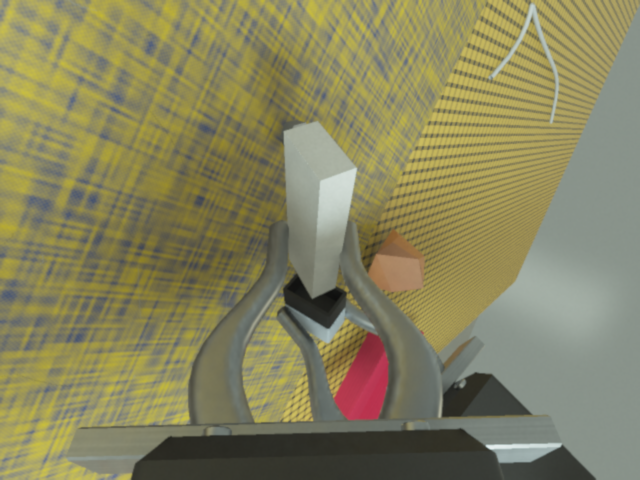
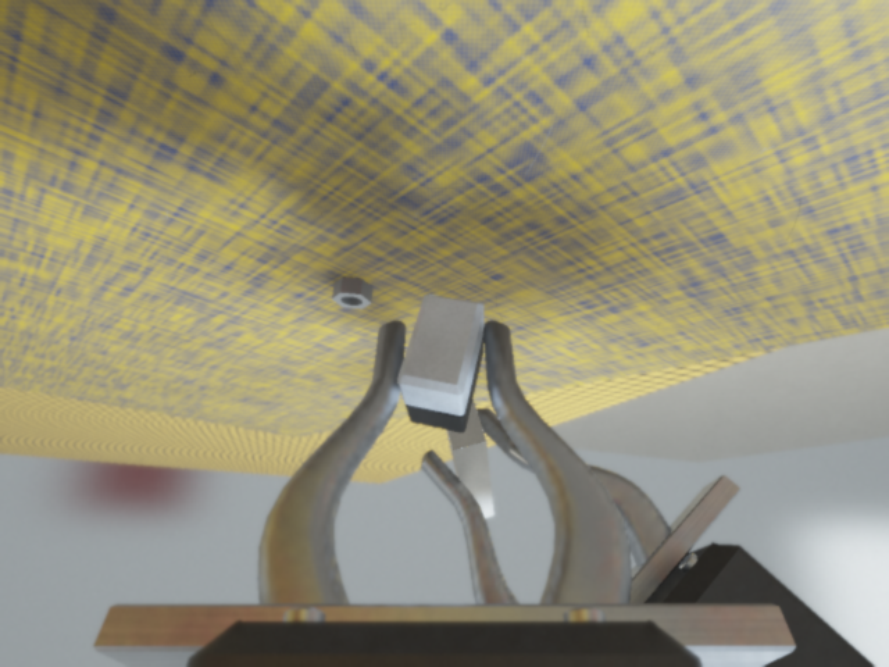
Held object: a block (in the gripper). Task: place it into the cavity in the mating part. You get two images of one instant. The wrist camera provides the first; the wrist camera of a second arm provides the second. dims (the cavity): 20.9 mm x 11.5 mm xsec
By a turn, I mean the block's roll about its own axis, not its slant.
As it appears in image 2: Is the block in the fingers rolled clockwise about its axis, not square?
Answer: yes
